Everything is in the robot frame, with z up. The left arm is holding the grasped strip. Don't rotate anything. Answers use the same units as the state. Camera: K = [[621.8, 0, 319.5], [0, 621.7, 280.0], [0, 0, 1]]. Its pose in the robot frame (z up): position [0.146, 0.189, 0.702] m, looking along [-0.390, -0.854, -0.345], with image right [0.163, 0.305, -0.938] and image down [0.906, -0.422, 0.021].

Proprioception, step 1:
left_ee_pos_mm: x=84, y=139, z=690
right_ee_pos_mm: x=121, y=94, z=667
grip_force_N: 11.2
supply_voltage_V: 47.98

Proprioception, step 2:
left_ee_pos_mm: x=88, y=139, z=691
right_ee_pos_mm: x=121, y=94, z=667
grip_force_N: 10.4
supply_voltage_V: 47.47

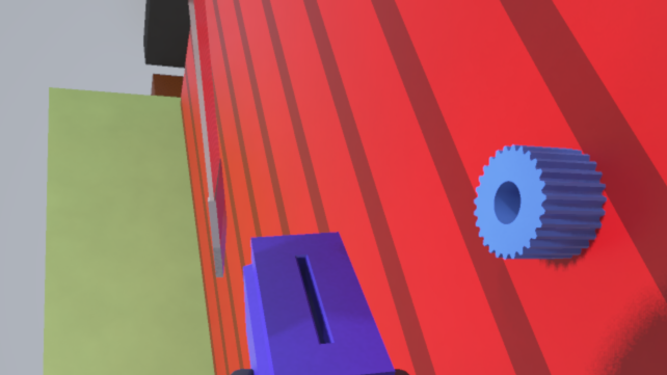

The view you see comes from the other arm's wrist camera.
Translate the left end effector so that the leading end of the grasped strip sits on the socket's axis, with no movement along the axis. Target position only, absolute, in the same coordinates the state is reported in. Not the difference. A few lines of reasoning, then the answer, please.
Now at x=88, y=139, z=691
Move by x=1, y=3, z=-13
x: 88 + 1 = 89
y: 139 + 3 = 142
z: 691 - 13 = 678
=> x=89, y=142, z=678
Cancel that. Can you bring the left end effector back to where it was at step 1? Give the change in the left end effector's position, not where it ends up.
x=-4, y=0, z=-1
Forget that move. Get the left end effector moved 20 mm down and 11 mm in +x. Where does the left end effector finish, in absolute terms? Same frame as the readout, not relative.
x=99, y=139, z=671
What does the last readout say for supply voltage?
47.47 V
